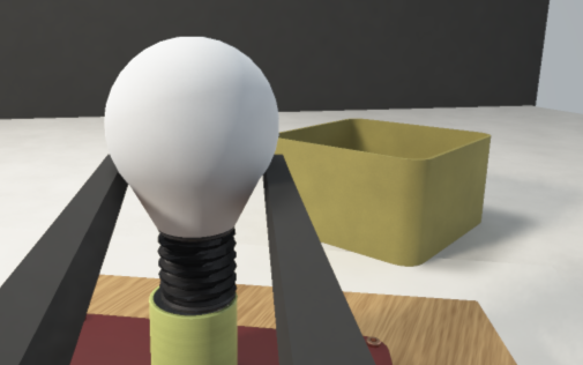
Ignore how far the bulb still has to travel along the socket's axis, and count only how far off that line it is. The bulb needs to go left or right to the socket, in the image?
Left

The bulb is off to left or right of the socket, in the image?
Right

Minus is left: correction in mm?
-1.7 mm
